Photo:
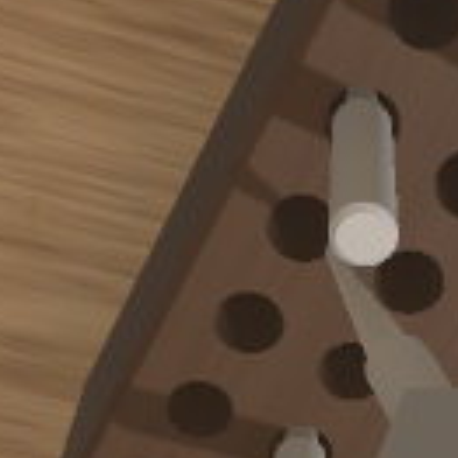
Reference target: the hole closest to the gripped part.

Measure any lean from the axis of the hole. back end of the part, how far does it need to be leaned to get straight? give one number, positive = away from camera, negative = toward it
+3°
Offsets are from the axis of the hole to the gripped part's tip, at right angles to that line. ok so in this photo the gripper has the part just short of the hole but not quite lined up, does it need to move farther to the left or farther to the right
farther to the left
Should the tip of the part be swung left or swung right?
It should be swung right.
